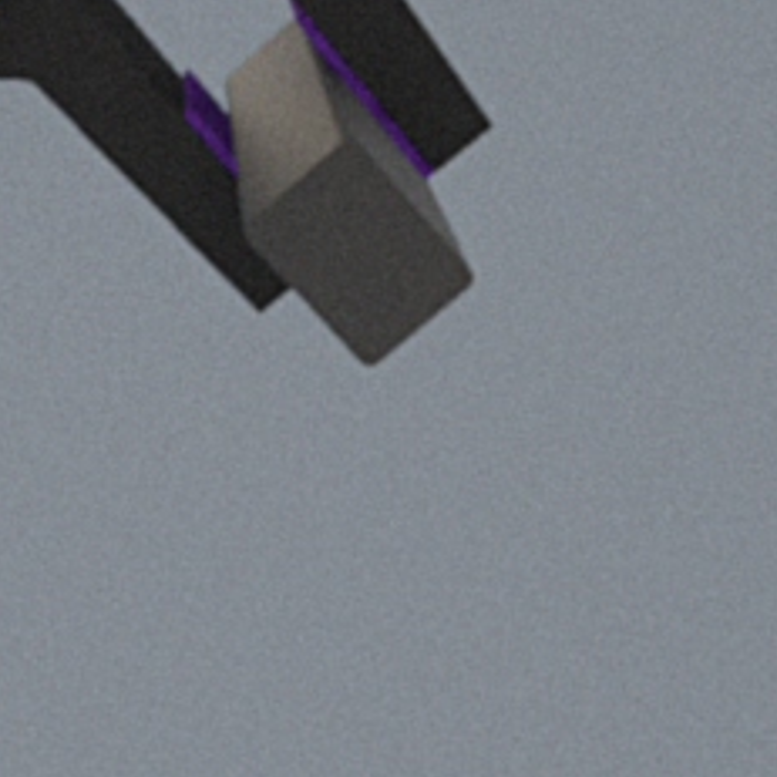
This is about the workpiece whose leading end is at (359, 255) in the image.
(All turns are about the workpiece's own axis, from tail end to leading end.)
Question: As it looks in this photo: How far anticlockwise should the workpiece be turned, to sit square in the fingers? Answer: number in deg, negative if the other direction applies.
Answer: -2
